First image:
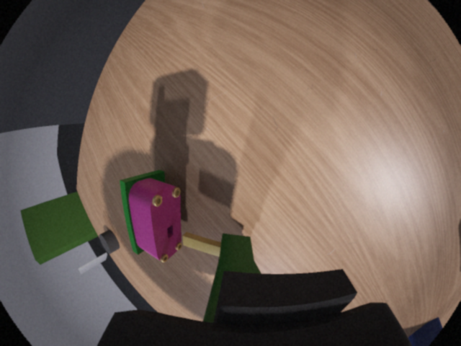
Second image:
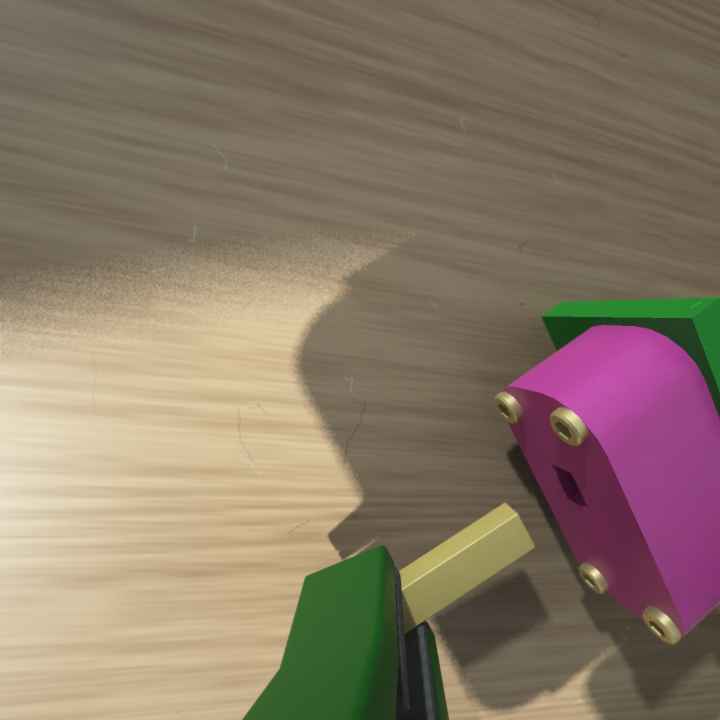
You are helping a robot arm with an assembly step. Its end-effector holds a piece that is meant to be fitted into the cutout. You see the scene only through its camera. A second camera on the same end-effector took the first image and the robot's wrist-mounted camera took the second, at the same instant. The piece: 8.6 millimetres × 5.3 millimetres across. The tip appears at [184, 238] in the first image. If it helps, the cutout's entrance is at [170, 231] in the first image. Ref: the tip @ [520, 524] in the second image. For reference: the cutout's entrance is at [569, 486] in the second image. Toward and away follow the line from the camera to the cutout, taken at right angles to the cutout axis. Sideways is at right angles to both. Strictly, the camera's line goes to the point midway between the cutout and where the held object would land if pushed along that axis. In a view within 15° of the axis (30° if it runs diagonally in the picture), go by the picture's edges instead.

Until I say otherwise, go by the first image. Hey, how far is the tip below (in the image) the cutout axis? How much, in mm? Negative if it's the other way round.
0
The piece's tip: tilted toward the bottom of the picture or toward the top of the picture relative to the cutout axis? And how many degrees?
Down, 5°
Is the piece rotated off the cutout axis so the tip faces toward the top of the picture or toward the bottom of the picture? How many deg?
Down, 5°
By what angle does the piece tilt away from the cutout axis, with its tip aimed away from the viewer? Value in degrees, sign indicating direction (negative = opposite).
-5
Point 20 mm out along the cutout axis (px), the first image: [192, 242]
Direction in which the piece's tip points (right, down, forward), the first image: [-0.96, -0.16, 0.24]
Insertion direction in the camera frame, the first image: [-0.92, -0.19, 0.35]
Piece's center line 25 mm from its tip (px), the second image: [413, 594]
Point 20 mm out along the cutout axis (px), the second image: [493, 546]
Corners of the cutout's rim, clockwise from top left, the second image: [550, 463], [571, 472], [589, 510], [568, 499]
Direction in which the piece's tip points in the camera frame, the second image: [0.85, -0.51, 0.09]
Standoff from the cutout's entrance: 13 mm
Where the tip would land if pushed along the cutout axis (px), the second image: [569, 486]
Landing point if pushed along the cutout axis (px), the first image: [170, 231]
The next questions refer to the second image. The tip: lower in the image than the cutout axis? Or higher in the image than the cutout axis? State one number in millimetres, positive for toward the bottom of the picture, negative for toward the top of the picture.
0
